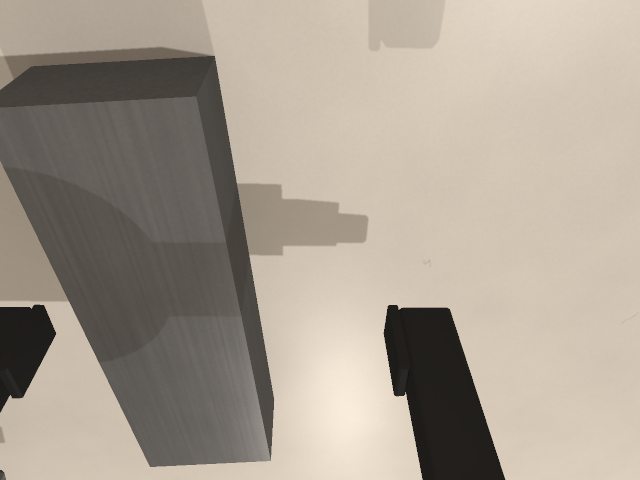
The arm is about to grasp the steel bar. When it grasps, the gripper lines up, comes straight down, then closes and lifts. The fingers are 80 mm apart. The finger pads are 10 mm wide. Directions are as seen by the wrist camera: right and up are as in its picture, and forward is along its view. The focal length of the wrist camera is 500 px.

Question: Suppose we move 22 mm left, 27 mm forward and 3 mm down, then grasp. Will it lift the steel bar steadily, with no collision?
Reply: Yes

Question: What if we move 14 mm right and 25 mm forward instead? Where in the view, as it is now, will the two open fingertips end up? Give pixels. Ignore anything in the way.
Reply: (148, 304) and (422, 305)

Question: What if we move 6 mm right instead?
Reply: (77, 318) and (411, 318)

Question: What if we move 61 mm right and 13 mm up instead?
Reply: (308, 262) and (636, 263)
